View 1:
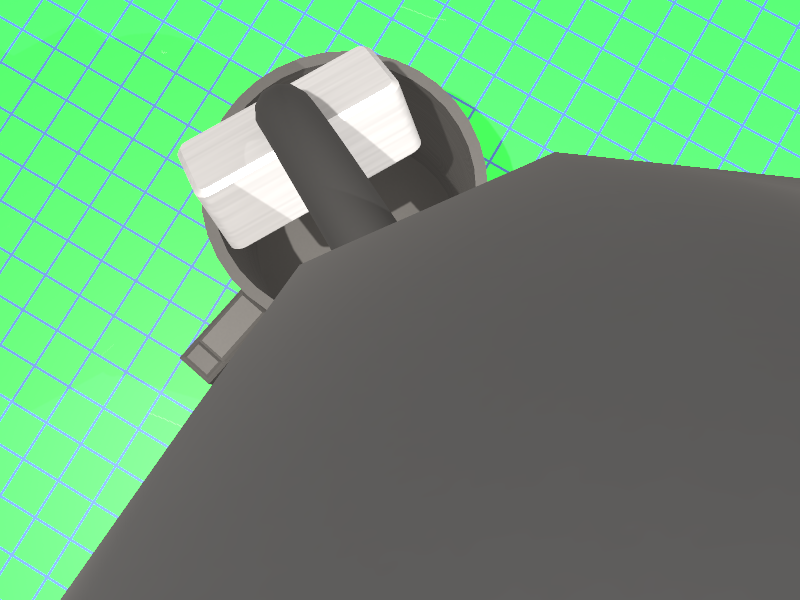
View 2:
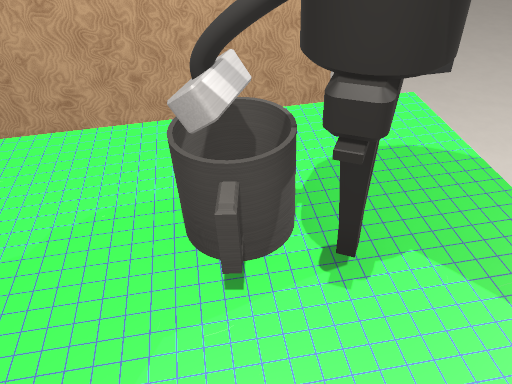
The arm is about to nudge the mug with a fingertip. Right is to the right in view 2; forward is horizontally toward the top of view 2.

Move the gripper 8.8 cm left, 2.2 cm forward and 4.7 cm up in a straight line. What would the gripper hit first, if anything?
The mug
